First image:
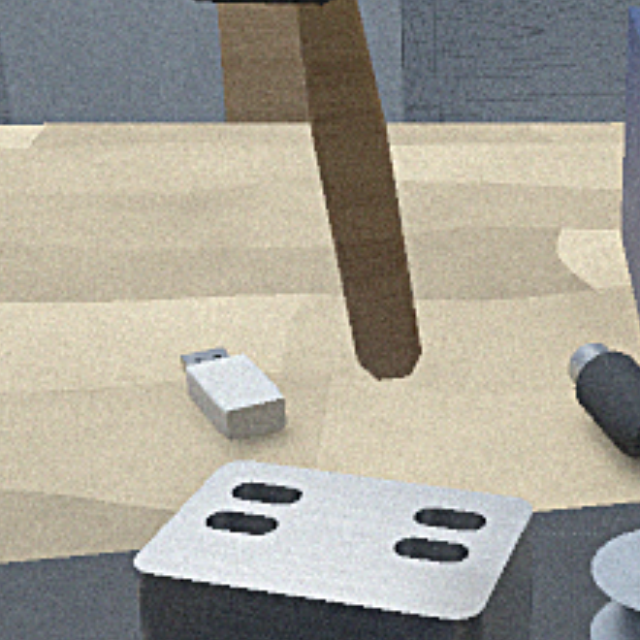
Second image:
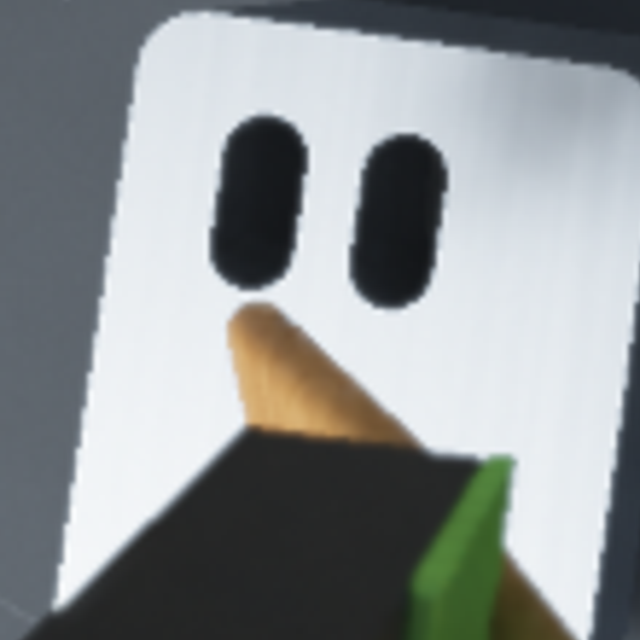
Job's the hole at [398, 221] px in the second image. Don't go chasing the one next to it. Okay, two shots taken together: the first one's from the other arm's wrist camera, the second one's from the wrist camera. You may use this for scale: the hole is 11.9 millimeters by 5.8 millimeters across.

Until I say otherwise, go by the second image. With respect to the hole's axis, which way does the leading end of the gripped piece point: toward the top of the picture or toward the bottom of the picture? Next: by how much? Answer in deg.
2° up
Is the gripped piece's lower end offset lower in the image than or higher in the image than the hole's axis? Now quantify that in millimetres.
6.0 mm lower
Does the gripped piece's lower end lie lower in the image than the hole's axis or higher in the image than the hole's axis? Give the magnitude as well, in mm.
6.0 mm lower
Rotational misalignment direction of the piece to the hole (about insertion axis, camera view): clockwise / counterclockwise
counterclockwise
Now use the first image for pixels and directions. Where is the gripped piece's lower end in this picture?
(392, 373)
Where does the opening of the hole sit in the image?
(431, 550)
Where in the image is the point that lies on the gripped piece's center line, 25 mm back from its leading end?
(369, 244)
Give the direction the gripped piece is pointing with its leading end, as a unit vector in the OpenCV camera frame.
[0.03, 0.74, 0.67]
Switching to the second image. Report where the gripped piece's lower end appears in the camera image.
(258, 371)
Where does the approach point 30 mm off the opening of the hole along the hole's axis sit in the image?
(317, 271)
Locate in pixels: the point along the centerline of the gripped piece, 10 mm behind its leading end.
(285, 401)
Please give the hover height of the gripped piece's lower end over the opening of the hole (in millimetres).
27.8
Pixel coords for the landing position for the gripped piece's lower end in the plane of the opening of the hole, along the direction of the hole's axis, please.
(341, 311)
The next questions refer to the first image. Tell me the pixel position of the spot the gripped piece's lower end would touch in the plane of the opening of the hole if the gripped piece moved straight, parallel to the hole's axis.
(397, 534)
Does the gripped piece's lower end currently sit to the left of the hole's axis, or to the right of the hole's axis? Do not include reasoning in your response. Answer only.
left
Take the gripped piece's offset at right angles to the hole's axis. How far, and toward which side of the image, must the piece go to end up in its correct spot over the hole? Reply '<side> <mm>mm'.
right 5.1mm
